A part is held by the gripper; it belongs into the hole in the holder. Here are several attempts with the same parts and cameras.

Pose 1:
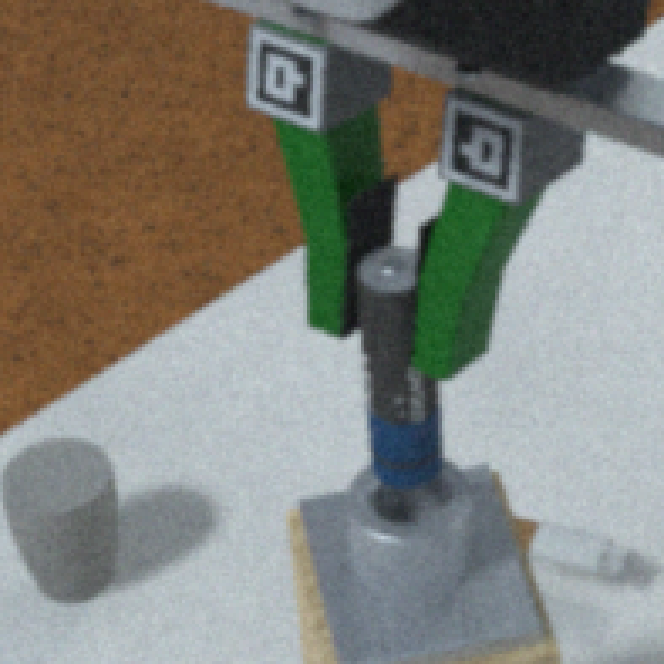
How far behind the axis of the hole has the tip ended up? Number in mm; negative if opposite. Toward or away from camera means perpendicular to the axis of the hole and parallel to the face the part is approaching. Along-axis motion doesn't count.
0.0
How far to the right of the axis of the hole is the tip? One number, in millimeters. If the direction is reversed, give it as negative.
0.1
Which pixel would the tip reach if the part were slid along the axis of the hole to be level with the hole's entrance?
[409, 494]
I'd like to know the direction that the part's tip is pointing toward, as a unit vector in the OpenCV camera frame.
[-0.02, 0.79, 0.61]

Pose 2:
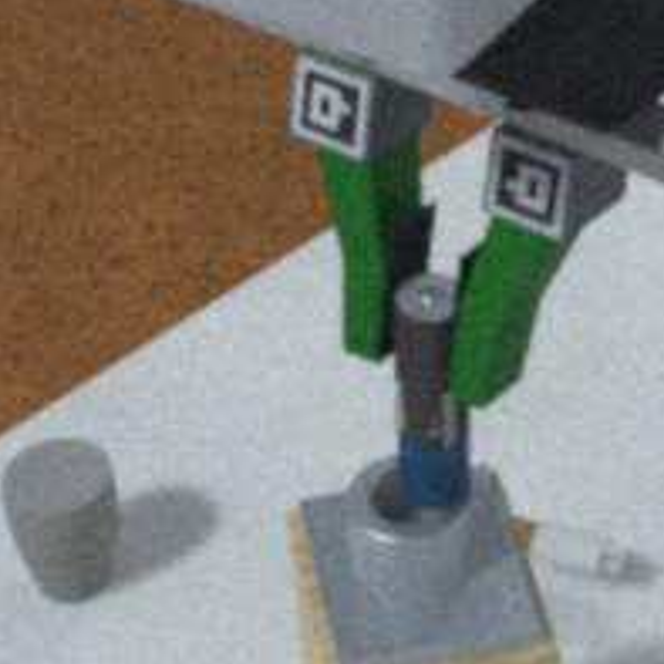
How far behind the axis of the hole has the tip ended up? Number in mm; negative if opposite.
-1.1
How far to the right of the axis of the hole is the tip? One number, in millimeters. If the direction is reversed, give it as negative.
5.1
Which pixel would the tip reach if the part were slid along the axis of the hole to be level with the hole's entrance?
[435, 496]
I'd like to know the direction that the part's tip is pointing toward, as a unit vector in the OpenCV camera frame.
[-0.05, 0.78, 0.63]

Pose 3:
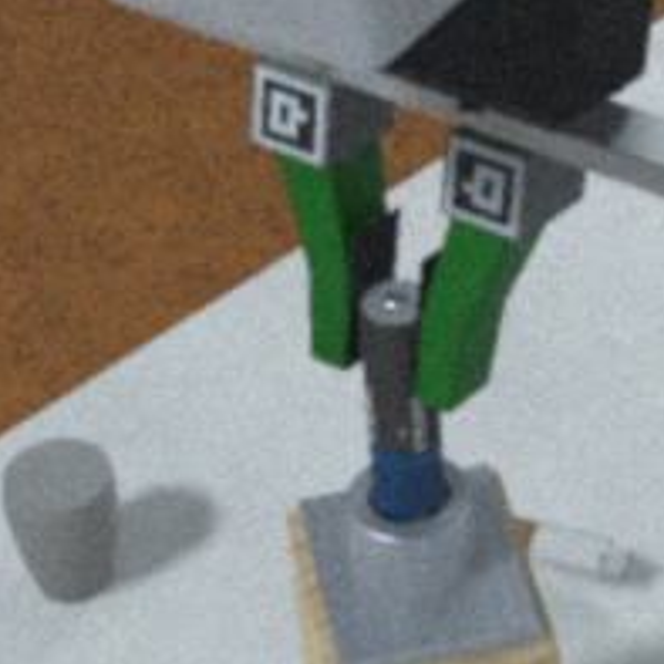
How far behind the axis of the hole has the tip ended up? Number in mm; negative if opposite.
0.0
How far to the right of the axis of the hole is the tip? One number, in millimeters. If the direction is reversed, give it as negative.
0.0
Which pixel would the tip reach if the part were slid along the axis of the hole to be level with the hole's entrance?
[409, 494]
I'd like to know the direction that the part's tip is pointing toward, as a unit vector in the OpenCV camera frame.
[-0.02, 0.79, 0.61]

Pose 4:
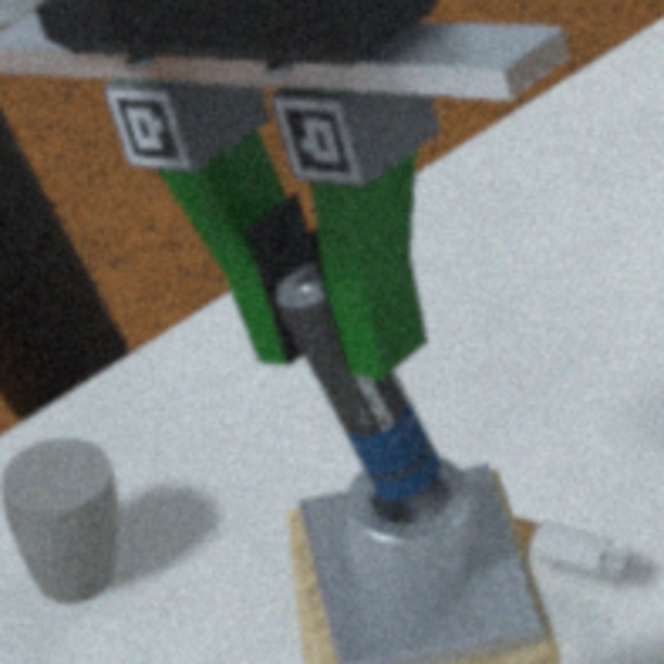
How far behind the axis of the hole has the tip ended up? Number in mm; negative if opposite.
0.0
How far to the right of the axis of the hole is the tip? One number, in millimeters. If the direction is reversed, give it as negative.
0.0
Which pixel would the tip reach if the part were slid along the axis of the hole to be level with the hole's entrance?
[409, 494]
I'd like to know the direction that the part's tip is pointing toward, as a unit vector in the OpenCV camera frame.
[0.31, 0.78, 0.55]

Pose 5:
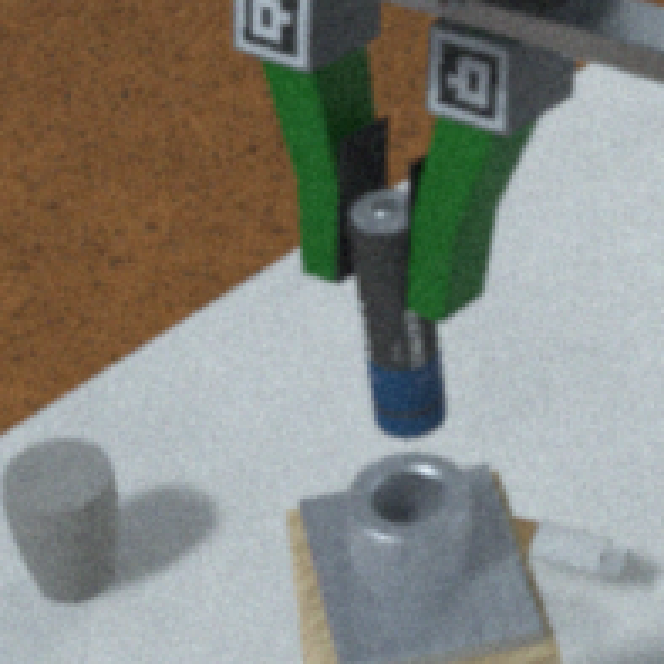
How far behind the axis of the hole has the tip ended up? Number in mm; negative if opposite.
1.8
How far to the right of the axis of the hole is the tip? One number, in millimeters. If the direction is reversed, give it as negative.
1.4
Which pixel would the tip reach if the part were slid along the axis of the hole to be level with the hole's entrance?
[415, 487]
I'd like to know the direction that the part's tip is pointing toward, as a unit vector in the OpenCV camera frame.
[0.03, 0.81, 0.59]
